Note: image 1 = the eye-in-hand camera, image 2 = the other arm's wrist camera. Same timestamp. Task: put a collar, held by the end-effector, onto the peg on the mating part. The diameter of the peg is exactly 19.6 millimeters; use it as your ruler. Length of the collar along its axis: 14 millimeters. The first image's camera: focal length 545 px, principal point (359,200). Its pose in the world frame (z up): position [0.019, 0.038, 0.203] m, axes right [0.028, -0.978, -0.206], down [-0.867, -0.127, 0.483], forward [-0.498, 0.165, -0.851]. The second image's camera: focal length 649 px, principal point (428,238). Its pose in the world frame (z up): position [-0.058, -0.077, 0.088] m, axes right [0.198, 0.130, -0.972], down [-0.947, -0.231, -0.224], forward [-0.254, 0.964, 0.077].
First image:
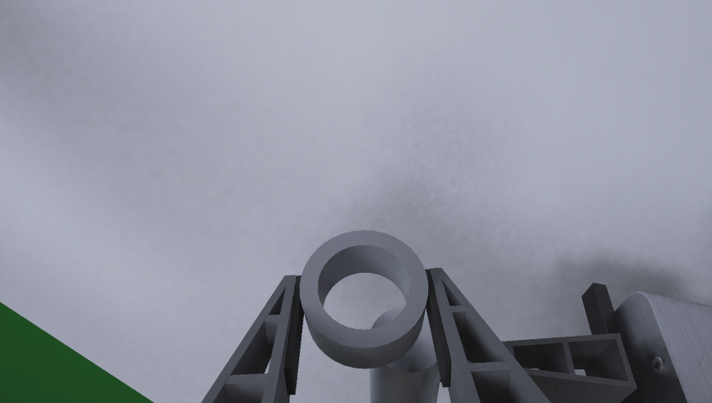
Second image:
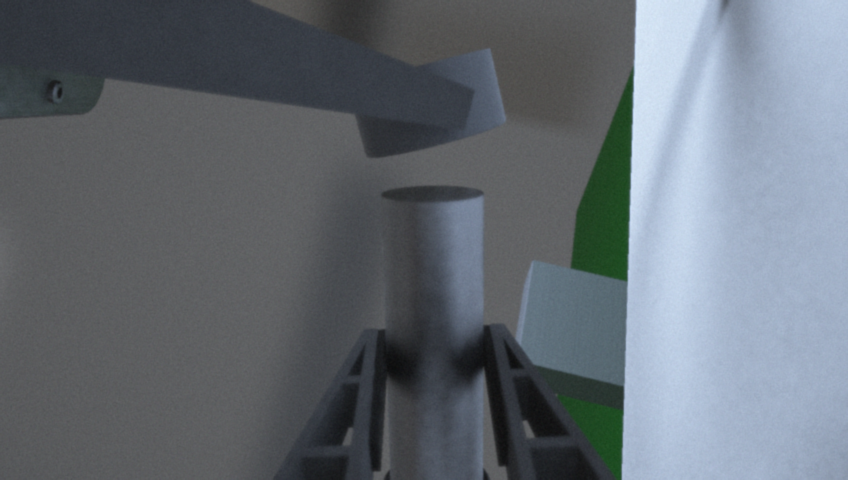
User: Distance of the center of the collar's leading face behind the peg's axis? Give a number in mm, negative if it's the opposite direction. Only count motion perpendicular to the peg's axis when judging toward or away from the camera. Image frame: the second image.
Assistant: 11.0

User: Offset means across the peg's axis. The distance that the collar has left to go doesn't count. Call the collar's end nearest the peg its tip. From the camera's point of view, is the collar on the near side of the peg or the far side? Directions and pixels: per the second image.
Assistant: The far side.

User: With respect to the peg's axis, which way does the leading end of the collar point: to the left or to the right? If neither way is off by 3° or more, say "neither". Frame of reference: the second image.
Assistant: Right

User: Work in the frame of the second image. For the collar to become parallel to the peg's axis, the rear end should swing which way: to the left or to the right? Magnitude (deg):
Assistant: Right, 13°

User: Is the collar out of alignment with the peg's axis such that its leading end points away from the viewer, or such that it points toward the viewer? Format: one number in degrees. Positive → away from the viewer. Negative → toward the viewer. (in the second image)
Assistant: 1

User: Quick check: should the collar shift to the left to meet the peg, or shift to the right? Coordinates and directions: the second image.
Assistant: It should shift to the left.

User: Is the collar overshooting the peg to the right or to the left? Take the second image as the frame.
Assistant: right
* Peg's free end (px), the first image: (407,337)
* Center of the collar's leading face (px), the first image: (364,310)
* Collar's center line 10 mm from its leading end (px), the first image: (364,293)
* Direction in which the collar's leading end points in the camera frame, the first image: [0.03, 0.57, 0.82]
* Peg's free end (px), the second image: (432,193)
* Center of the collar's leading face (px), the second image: (435,138)
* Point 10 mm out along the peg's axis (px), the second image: (431,140)
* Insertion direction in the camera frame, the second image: [0.02, 0.97, 0.23]
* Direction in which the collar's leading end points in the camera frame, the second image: [0.25, 0.94, 0.23]
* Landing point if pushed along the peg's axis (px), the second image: (436,184)
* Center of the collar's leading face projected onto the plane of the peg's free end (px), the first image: (365,332)

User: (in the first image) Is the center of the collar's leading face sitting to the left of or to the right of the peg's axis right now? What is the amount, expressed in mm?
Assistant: Left, 11.0 mm

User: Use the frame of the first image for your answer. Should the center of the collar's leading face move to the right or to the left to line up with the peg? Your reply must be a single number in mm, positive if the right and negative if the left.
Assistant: 11.0
